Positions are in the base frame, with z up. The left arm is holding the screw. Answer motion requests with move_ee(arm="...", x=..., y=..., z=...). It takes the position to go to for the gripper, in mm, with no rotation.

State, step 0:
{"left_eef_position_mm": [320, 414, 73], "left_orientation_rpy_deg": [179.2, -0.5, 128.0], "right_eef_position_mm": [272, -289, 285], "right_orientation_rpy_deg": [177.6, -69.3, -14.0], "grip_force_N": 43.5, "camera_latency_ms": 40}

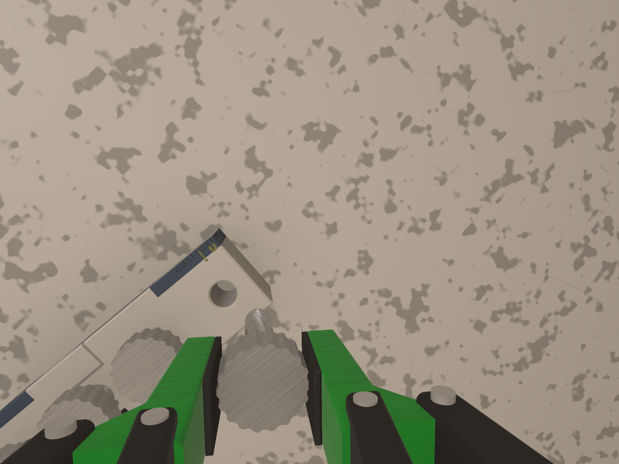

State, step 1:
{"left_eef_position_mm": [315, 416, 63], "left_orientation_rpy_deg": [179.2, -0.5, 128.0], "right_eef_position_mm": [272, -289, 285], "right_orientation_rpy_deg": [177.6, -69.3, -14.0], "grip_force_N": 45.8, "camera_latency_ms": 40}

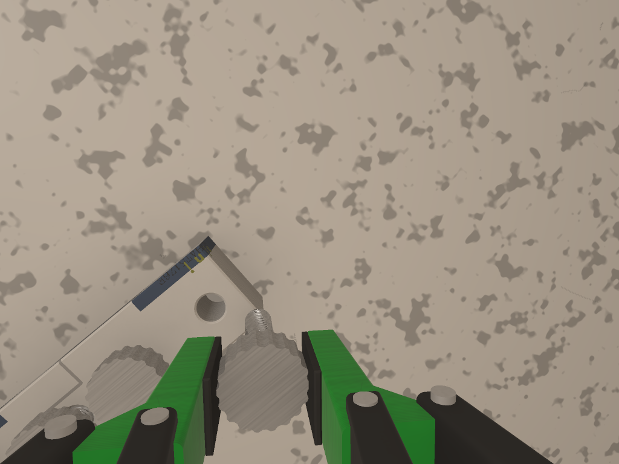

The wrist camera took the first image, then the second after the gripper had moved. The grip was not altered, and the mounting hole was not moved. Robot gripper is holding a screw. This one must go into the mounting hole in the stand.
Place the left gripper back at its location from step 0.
move_ee(arm="left", x=320, y=414, z=73)

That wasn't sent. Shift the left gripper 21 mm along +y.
move_ee(arm="left", x=315, y=437, z=63)
